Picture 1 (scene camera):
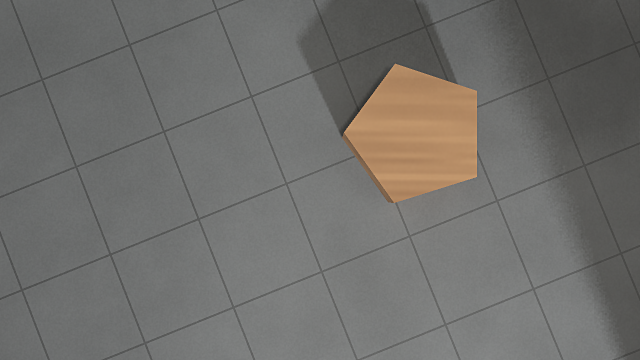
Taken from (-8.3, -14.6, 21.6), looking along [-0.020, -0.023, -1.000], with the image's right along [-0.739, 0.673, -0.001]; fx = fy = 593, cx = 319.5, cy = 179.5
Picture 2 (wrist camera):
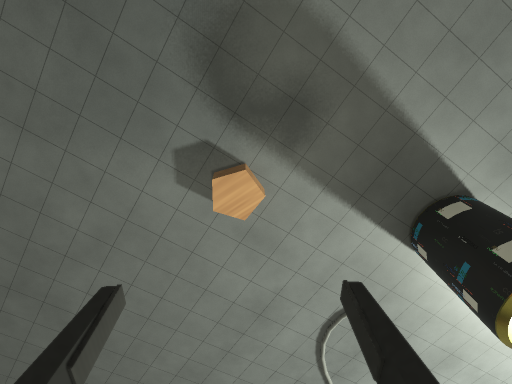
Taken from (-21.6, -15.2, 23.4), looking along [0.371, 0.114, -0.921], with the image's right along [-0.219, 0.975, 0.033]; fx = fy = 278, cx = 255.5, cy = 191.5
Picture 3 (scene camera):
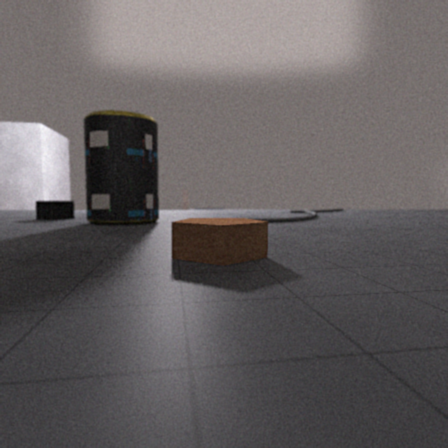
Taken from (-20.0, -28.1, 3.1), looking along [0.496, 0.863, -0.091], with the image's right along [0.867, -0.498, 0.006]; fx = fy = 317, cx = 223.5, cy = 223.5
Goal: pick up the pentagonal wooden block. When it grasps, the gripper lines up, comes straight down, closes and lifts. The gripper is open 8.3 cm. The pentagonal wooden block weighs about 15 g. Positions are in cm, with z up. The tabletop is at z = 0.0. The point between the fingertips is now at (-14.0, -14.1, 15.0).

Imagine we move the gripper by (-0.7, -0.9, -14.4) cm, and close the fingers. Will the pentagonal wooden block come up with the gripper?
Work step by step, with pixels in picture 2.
Open fingertips: (183, 162) and (281, 162)
Their height above the table: 0.6 cm
Way in: clear.
The fingers overlap it by 1.2 cm from their tips.
They only catch its edge, so the first finger pushes it aside.
Answer: No.
